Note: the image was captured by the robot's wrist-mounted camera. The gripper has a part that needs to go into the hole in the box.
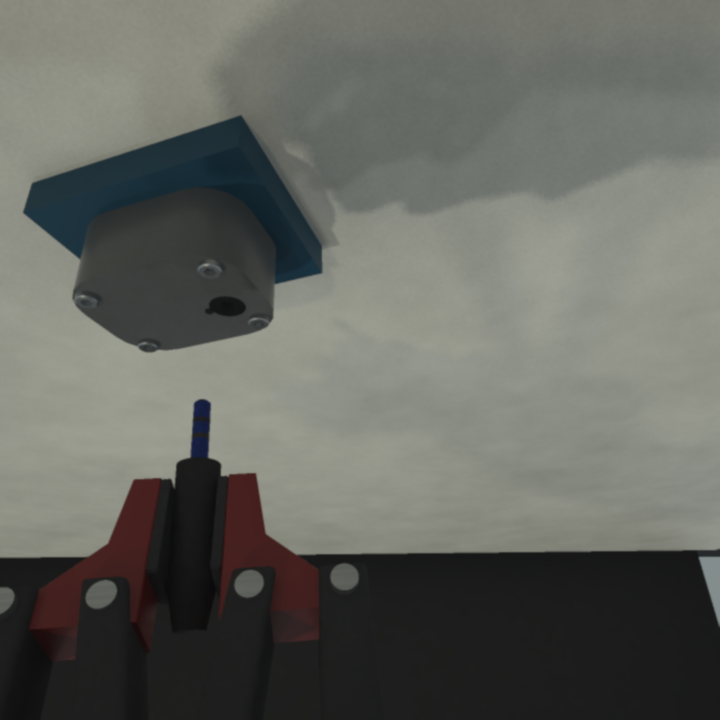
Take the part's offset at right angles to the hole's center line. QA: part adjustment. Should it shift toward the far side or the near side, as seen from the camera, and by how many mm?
Far side, 2.1 mm

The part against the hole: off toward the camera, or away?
toward the camera

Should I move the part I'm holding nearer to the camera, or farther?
I should move it farther.

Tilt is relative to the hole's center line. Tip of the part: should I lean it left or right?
Right.

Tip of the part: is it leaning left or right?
Left.

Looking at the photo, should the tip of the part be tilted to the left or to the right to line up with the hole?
To the right.

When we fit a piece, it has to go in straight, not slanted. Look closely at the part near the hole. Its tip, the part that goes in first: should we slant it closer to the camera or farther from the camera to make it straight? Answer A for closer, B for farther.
A

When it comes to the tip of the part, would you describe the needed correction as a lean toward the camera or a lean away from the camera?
Toward

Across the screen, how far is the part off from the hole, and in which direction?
3.5 mm to the left

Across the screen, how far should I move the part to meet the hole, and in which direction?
3.5 mm to the right
